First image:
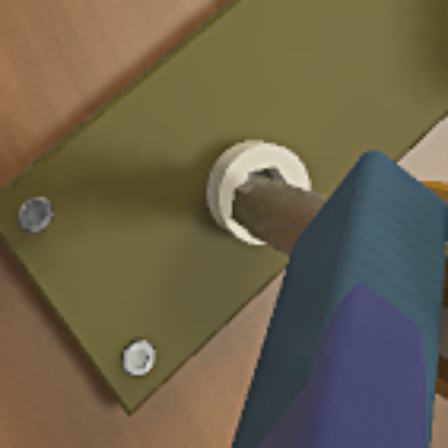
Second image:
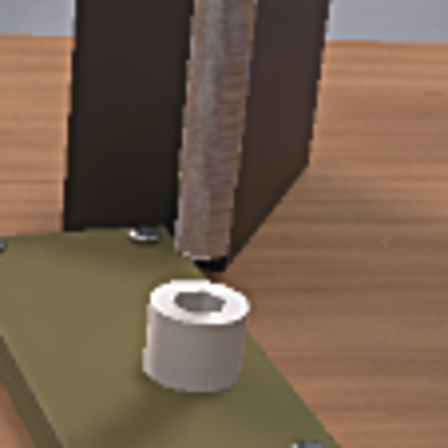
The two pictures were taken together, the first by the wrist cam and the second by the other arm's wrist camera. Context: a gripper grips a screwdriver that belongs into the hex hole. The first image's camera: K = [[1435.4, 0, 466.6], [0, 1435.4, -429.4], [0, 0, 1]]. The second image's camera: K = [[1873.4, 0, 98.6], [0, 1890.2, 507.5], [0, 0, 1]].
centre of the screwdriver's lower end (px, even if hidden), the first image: (255, 204)
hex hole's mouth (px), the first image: (265, 193)
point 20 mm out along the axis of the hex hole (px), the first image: (296, 206)
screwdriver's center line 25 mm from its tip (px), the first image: (295, 221)
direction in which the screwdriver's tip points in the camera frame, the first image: [-0.33, 0.31, 0.89]
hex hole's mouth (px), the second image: (199, 302)
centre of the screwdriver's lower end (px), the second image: (201, 250)
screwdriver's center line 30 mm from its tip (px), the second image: (223, 25)
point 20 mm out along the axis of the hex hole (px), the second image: (214, 162)
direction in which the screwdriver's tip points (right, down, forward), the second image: [-0.06, 0.85, 0.52]
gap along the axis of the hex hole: 9.0 mm
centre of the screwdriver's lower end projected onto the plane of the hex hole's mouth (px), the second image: (194, 312)
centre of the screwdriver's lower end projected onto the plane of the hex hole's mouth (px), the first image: (242, 198)
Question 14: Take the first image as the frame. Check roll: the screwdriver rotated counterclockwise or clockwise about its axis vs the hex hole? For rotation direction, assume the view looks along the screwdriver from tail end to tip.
counterclockwise
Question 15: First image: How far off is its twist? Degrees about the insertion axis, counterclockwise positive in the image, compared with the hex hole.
+16
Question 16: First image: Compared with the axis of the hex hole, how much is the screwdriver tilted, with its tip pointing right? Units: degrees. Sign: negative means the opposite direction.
0
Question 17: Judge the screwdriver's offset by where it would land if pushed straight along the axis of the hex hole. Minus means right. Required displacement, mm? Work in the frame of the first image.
-3.3 mm
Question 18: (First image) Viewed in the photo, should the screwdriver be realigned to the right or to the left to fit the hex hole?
Right
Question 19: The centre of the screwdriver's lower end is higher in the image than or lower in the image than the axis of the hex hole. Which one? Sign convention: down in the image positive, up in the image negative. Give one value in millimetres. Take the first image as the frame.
0.6
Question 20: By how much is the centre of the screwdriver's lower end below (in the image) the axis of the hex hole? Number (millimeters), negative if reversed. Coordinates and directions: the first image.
0.6
